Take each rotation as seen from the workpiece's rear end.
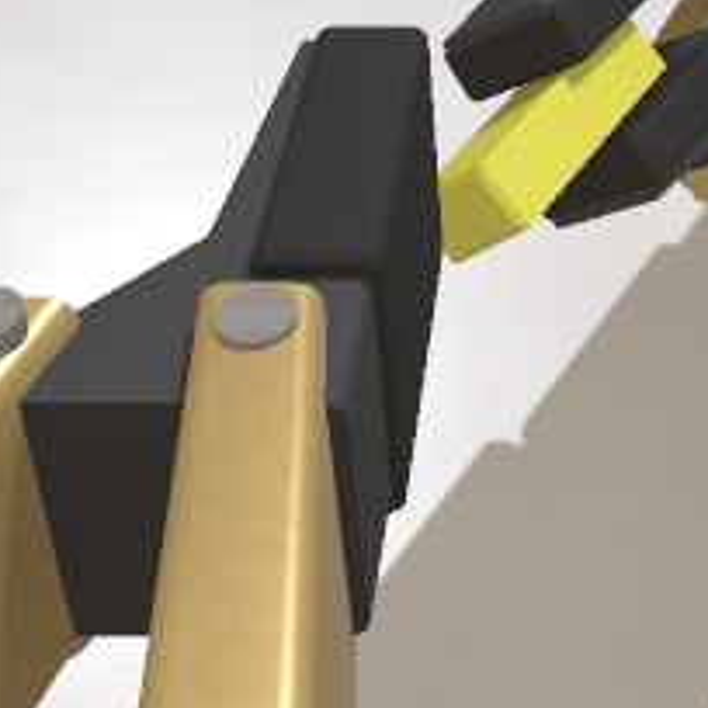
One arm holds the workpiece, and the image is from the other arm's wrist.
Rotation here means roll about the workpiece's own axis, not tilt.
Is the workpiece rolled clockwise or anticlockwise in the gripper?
clockwise
